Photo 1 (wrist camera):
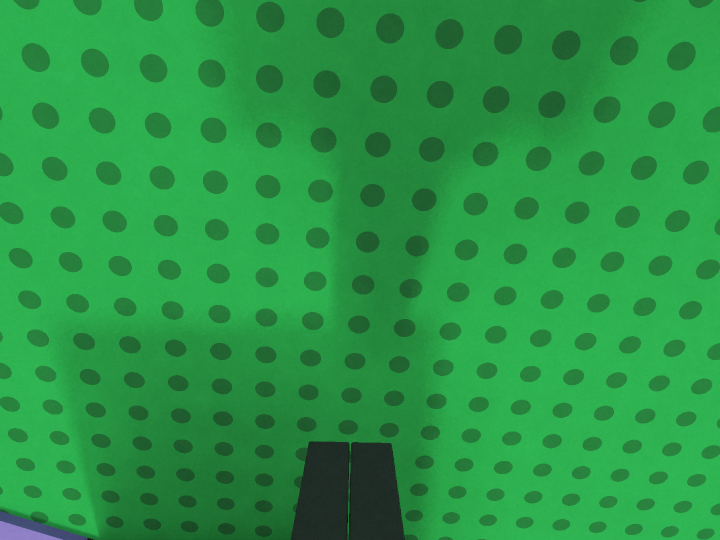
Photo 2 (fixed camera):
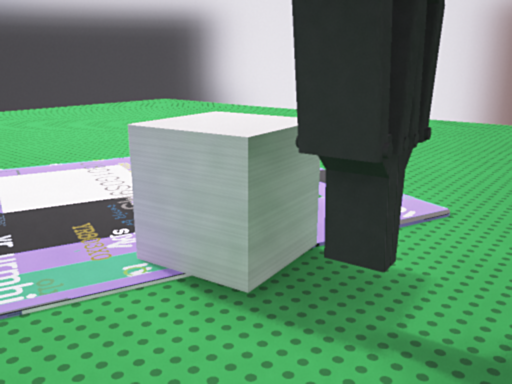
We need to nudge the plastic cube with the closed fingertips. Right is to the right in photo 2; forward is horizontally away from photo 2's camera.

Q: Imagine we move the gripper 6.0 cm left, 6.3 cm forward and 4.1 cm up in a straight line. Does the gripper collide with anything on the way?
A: Yes
